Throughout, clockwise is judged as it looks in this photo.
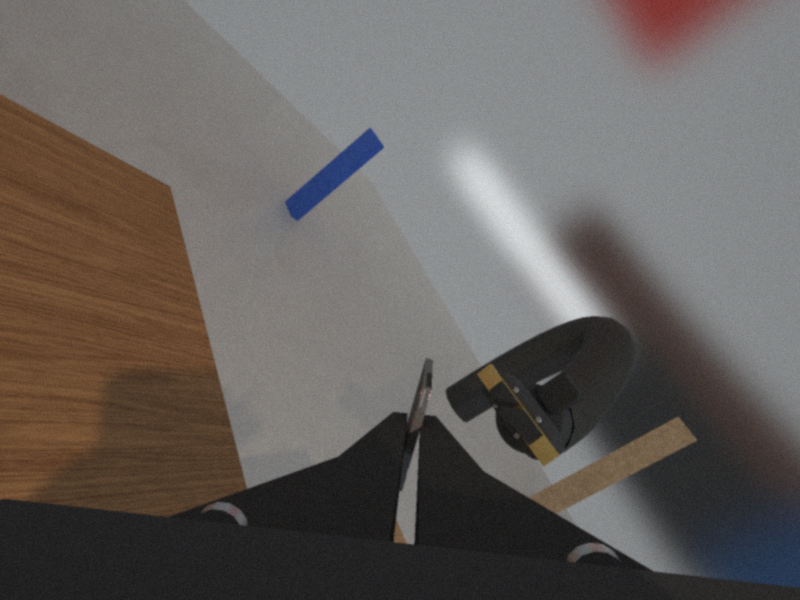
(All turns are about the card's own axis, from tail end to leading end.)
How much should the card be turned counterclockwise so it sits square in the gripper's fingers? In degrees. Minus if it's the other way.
11
